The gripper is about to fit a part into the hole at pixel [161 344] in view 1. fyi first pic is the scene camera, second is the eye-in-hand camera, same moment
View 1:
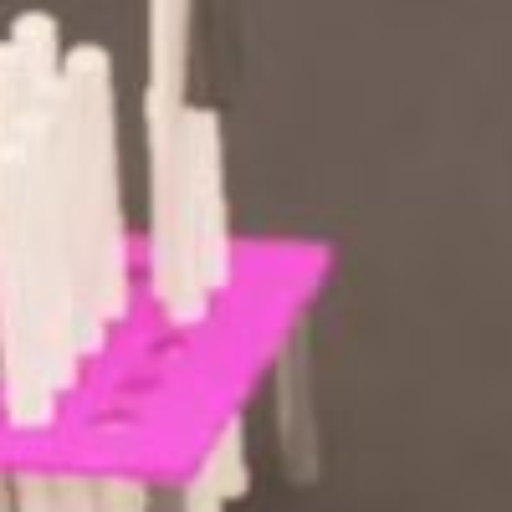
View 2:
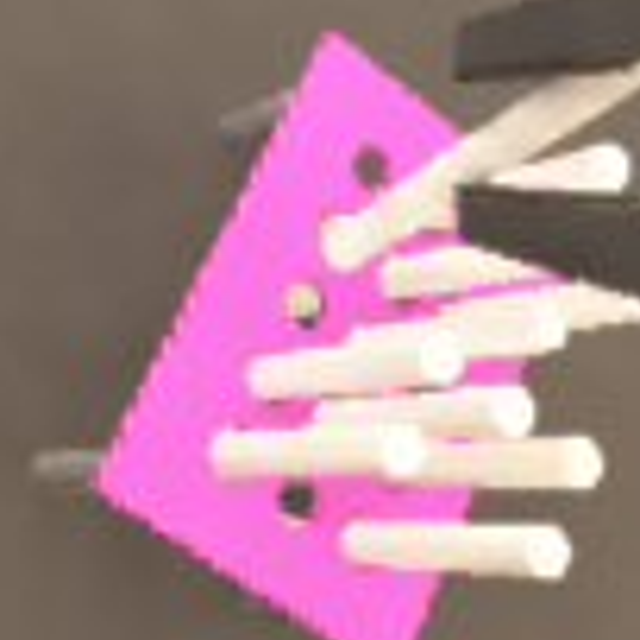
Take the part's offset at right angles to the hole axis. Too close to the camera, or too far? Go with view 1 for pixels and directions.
Too close.

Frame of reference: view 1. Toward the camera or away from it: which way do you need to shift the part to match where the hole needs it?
Away

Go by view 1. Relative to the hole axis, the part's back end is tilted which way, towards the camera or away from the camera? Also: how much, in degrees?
11 degrees towards

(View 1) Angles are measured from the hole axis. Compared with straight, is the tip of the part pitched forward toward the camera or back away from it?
The tip is pitched back away from the camera.

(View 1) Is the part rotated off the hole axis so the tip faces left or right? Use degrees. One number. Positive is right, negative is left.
-4
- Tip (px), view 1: (173, 295)
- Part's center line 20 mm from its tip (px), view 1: (174, 166)
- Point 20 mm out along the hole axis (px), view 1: (150, 204)
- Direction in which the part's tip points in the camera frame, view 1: [-0.02, 0.89, 0.46]
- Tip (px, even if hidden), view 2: (338, 252)
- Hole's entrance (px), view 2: (308, 304)
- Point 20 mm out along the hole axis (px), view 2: (396, 287)
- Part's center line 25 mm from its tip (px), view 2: (450, 178)
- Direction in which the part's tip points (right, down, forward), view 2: [-0.47, 0.39, 0.79]
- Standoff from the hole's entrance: 9 mm
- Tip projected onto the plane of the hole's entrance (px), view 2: (300, 261)
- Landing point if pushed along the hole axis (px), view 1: (178, 359)
